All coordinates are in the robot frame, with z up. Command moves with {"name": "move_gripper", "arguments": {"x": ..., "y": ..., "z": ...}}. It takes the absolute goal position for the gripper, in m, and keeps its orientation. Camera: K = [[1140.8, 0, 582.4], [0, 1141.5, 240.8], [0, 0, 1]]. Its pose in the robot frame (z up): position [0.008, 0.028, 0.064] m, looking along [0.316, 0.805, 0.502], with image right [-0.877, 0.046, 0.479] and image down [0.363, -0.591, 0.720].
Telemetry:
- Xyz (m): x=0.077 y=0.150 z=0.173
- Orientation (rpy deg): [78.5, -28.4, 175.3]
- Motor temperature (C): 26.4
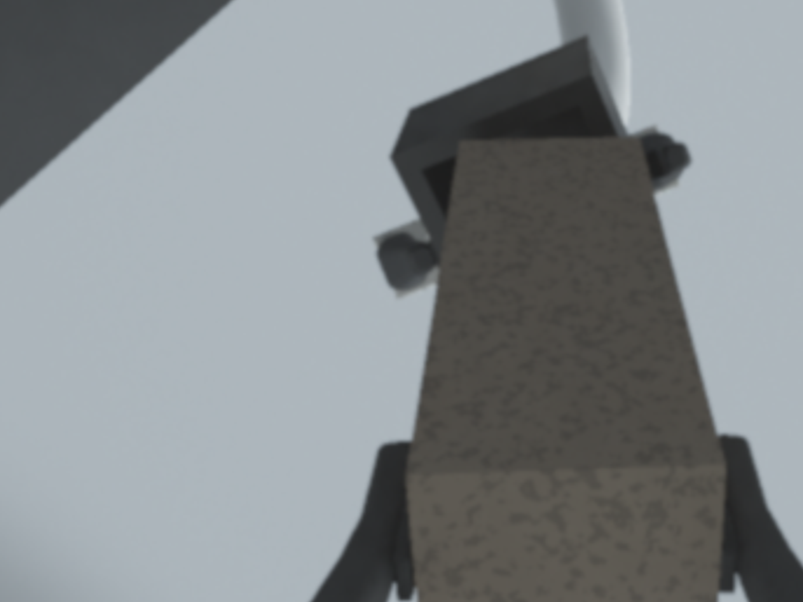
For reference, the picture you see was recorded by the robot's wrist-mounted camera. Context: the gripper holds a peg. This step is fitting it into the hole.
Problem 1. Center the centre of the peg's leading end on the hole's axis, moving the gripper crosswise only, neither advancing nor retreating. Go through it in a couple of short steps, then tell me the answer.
Now at x=0.077 y=0.150 z=0.173
Move by x=0.005 y=-0.001 z=-0.001
x: 0.077 + 0.005 = 0.082
y: 0.150 - 0.001 = 0.149
z: 0.173 - 0.001 = 0.172
=> {"name": "move_gripper", "arguments": {"x": 0.082, "y": 0.149, "z": 0.172}}
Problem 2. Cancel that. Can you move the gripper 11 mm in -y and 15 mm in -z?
{"name": "move_gripper", "arguments": {"x": 0.077, "y": 0.139, "z": 0.158}}
